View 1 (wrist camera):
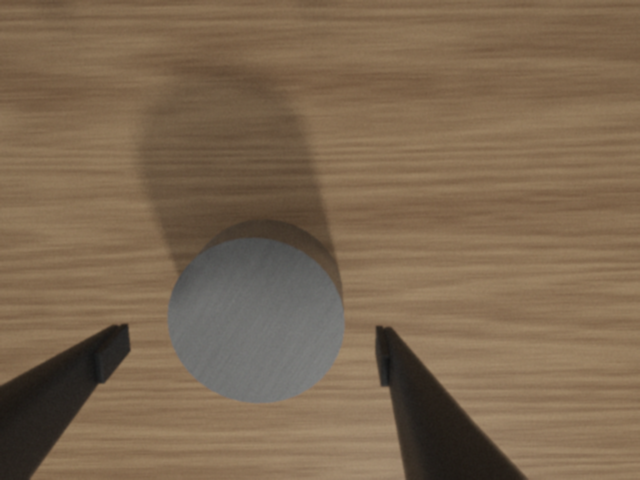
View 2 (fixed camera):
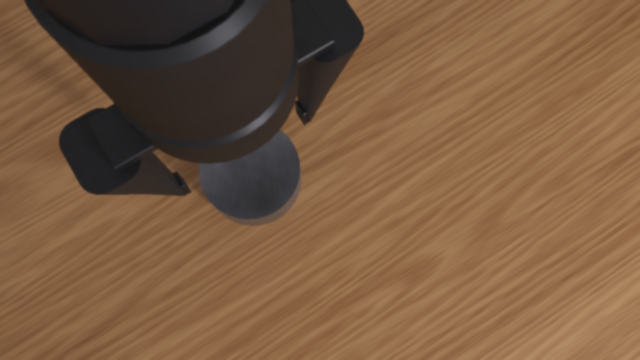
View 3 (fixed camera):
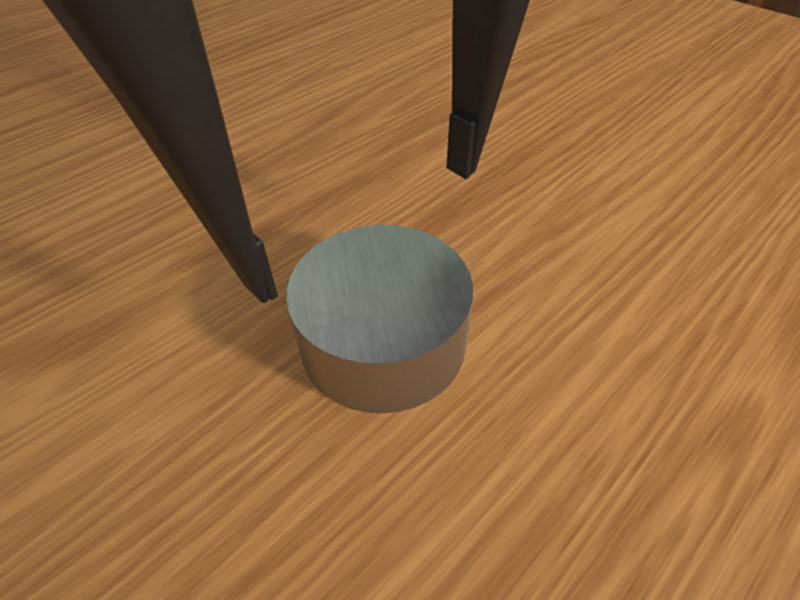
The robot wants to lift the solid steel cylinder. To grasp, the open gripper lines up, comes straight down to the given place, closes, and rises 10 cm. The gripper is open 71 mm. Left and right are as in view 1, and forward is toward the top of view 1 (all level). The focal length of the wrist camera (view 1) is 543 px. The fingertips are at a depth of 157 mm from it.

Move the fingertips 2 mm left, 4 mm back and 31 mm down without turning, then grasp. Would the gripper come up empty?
No.
